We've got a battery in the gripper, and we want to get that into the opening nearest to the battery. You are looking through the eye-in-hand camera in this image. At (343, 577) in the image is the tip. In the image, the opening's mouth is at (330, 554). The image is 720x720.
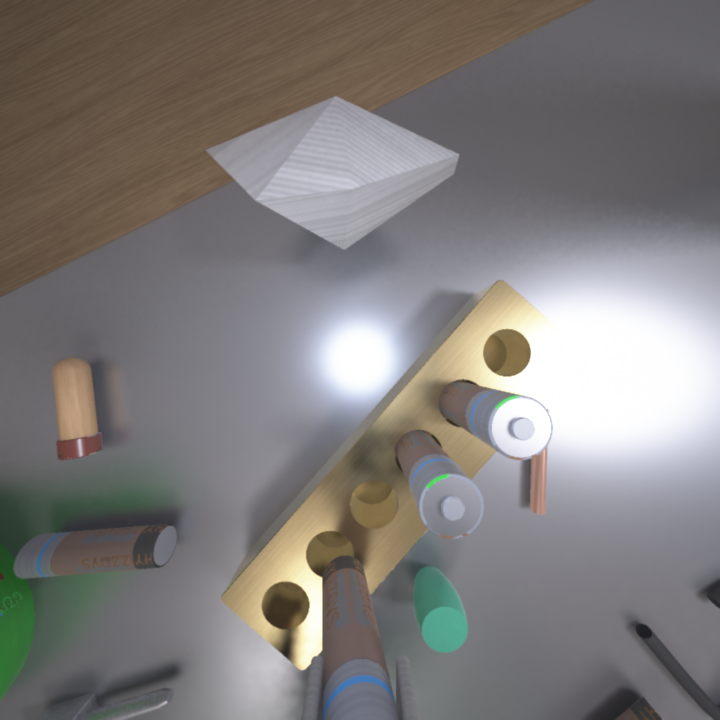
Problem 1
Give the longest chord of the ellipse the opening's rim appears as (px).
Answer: 48

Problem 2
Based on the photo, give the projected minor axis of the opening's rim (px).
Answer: 48

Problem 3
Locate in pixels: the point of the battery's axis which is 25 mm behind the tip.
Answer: (349, 625)

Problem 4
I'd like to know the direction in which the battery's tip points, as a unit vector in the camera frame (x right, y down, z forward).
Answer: [-0.13, 0.12, 0.98]

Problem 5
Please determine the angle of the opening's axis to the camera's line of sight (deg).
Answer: 35

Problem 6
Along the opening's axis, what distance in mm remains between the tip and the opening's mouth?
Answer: 3 mm

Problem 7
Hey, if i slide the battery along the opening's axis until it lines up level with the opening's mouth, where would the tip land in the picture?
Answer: (344, 572)

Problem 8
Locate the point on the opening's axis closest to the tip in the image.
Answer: (329, 560)

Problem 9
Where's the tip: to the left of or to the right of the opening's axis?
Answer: Right

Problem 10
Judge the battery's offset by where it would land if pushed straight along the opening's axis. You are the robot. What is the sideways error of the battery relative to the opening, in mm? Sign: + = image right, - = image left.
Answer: +7 mm

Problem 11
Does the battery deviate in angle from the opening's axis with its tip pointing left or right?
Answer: Left

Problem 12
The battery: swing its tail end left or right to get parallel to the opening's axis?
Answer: Left

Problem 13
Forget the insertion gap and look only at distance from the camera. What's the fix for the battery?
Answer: Move it toward the camera.

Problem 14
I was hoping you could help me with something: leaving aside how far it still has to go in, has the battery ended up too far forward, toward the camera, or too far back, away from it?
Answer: back

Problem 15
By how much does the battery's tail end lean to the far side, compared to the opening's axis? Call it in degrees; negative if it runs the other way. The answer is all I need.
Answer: -8

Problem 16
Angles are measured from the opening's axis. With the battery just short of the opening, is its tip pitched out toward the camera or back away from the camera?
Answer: Back away from the camera

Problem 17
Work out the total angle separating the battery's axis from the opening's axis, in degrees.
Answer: 10
